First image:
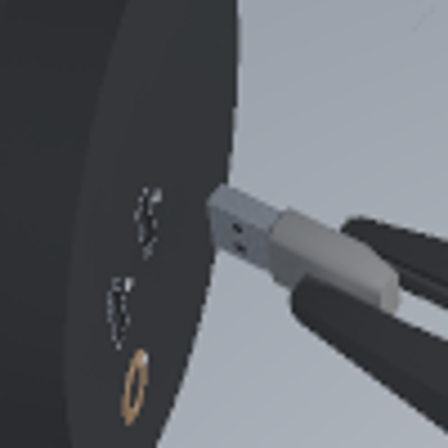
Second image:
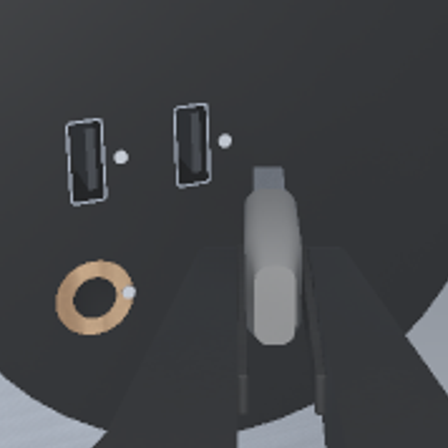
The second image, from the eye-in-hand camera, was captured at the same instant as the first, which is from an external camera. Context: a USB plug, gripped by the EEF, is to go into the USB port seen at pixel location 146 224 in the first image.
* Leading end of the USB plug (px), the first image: (217, 213)
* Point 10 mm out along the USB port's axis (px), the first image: (208, 234)
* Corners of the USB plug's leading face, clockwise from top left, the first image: (221, 181), (229, 226), (213, 246), (205, 201)
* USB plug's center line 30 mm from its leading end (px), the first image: (377, 292)
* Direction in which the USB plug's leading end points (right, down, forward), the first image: [-0.85, -0.39, 0.36]
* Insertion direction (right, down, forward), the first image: [-0.98, -0.15, 0.16]
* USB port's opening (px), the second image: (192, 145)
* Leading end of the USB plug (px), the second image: (267, 204)
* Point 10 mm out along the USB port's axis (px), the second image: (212, 167)
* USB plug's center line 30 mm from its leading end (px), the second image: (274, 297)
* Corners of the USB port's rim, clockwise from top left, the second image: (175, 109), (205, 104), (208, 180), (178, 185)
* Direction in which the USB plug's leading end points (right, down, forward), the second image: [0.00, -0.19, 0.98]
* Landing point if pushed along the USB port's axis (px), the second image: (248, 185)
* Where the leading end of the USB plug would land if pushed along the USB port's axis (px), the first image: (167, 205)

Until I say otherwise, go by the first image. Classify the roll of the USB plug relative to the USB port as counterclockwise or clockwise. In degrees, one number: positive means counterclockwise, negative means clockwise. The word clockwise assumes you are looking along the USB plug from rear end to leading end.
-2

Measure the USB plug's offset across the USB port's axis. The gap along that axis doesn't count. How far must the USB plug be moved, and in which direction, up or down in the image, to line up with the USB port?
3 mm down

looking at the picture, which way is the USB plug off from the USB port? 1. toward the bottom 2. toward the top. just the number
2

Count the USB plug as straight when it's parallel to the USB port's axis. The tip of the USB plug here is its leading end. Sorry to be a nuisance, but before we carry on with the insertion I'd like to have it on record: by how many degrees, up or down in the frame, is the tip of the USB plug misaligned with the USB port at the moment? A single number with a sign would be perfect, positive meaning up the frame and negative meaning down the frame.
+16°

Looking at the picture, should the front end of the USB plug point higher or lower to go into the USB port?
lower

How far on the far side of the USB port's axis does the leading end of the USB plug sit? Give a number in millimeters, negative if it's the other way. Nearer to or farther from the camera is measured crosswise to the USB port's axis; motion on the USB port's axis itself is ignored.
+12

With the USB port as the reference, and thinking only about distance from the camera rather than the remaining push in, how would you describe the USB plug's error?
Further from the camera than the target

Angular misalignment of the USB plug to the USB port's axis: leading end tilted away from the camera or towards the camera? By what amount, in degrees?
Away, 12 deg

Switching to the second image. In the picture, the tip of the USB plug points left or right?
right

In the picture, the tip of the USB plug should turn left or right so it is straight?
left

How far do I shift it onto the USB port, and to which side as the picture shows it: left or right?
9 mm to the left

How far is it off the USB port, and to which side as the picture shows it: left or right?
9 mm to the right
